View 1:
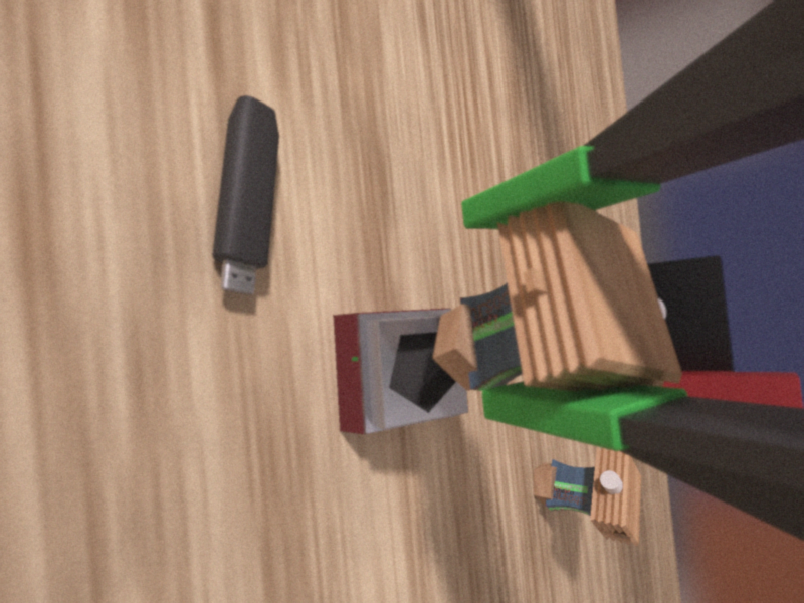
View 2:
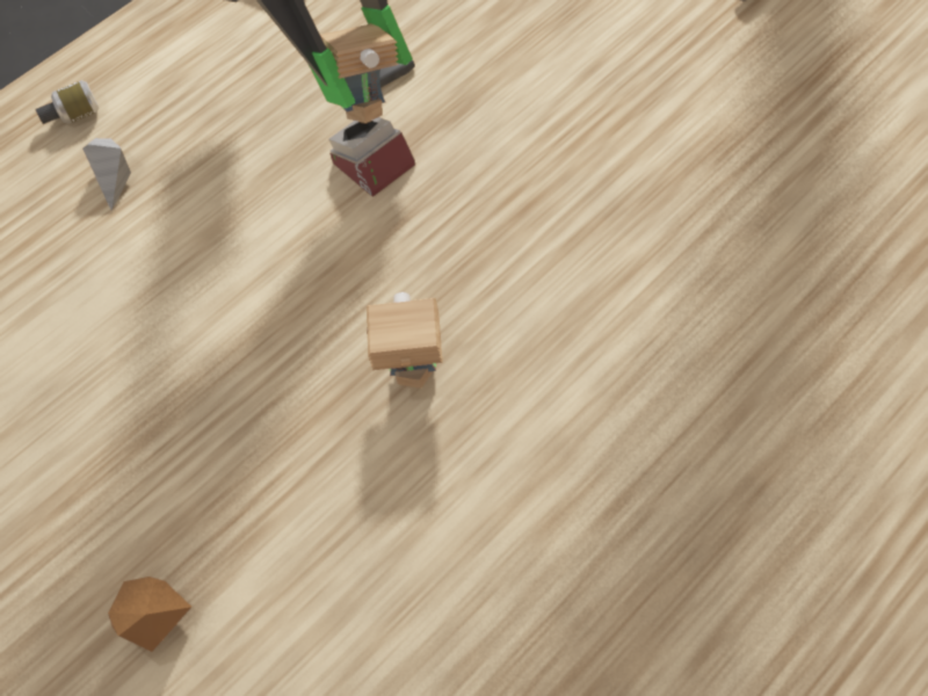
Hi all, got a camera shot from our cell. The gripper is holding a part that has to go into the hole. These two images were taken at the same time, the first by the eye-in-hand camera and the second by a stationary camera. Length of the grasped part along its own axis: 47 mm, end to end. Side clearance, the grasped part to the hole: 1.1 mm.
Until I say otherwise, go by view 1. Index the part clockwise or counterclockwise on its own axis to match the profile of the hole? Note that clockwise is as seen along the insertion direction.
Counterclockwise
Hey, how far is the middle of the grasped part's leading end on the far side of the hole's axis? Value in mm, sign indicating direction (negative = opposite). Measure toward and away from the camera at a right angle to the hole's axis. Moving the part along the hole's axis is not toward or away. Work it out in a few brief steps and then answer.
View 1: tip at (460, 350), hole at (425, 368)
View 2: tip at (364, 115), hole at (358, 129)
Let g be the gap along the axis, d the offset away from view 1's camera, and s the offset downward in view 1
s ≈ -5.5 mm
In view 1 it looks 9.1 mm out along the axis: 0.52 g + 0.85 d + 0.04 s = 9.1
In view 2 it looks 6.0 mm out along the axis: 0.91 g - 0.41 d - 0.09 s = 6.0
Solving: g = 8.6 mm, d = 5.7 mm
=> +5.7
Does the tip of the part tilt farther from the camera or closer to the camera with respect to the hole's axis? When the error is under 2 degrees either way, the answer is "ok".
Closer
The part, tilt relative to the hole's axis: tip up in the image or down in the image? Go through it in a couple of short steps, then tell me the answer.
Tip at (460, 350)
30 mm back along its center line: (550, 313)
If it were straight, that would be at (543, 354)
The difference has a component of 41.7 px up in the image
At about 4.59 px/mm, that's 41.7 / 4.59 = 9.1 mm
Its back end leans asin(9.1 / 30) = 18° that way, so its tip points down in the image
=> Down
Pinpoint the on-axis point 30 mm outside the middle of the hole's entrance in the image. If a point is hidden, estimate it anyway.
(495, 376)
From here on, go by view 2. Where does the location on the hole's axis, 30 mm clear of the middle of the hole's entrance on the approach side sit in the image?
(337, 85)
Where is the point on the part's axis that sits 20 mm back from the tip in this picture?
(361, 82)
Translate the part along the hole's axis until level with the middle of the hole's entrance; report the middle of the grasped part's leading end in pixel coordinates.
(370, 127)
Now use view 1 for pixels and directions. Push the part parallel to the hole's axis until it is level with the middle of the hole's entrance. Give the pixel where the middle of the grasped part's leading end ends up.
(443, 350)
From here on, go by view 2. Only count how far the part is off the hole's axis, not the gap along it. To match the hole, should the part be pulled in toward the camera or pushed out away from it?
Pushed out
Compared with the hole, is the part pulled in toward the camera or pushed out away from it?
Pulled in
